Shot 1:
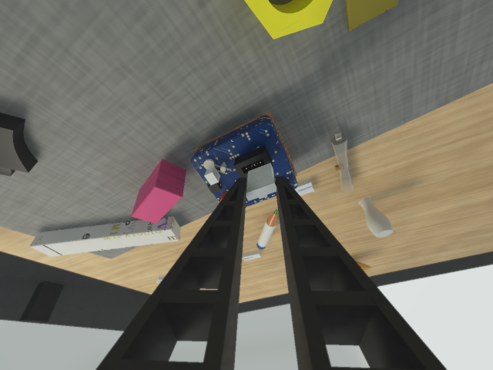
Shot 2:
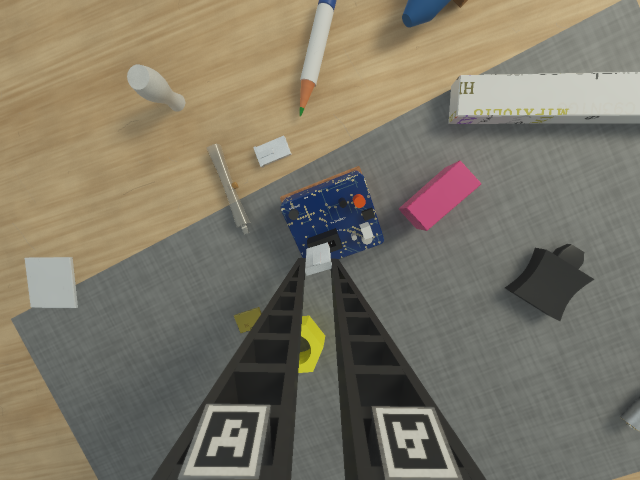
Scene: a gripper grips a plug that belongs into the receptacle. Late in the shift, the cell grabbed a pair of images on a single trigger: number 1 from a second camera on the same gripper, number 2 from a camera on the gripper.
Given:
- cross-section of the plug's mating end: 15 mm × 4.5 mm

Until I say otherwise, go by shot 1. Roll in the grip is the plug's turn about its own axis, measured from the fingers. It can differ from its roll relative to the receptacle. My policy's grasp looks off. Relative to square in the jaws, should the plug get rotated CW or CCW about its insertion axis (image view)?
CW

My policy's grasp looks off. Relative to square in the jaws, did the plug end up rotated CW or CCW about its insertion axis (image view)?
CCW

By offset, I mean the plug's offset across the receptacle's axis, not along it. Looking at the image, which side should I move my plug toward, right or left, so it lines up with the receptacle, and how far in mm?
Left, 5 mm

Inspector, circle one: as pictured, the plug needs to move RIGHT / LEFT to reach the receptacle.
Left

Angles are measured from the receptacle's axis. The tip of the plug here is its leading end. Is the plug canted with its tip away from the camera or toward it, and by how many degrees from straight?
Tip away from the camera, 3°

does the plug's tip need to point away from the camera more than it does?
no
